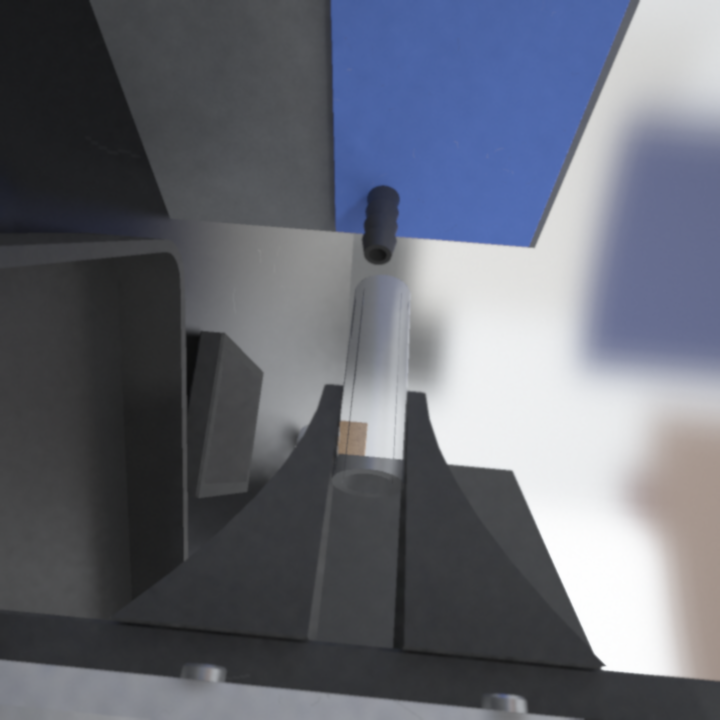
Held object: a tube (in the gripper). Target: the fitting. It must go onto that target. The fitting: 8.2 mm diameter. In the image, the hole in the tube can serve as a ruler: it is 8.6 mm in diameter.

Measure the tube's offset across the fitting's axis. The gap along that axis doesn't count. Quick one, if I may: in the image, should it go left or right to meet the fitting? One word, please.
left
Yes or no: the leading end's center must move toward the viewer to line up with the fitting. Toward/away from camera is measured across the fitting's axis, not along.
Yes
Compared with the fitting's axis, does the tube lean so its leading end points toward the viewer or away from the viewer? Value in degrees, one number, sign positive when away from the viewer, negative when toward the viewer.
2.2
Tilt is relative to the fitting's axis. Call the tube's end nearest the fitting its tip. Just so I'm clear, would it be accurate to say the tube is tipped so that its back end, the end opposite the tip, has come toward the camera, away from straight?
Yes
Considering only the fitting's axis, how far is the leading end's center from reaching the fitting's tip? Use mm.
9 mm
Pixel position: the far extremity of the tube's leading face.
(380, 312)
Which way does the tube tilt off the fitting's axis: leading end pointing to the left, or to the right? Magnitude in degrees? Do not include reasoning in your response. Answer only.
Left, 0.4°
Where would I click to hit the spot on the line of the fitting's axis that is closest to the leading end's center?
(374, 284)
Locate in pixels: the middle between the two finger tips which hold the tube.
(374, 392)
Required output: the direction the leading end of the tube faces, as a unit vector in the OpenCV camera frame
[0.08, -0.81, 0.58]
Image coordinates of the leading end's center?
(382, 294)
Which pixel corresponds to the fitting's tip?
(377, 255)
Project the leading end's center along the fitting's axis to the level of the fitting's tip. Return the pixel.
(385, 265)
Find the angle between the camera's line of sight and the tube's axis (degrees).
46.7°
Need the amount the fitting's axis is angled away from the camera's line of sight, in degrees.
44.6°
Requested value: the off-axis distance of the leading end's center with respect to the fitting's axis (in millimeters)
4 mm
